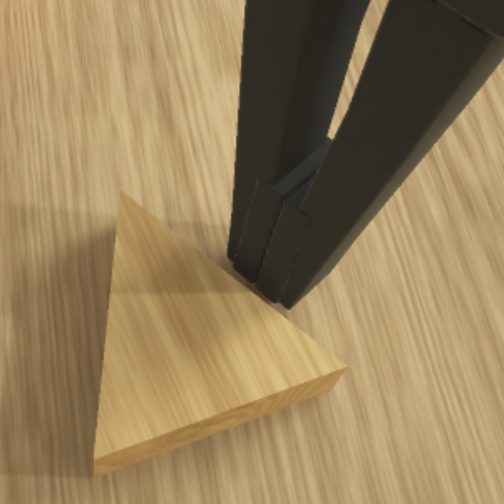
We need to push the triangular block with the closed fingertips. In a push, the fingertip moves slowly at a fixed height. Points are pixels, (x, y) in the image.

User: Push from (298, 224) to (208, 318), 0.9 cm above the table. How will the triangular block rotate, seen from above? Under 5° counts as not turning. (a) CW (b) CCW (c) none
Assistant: c
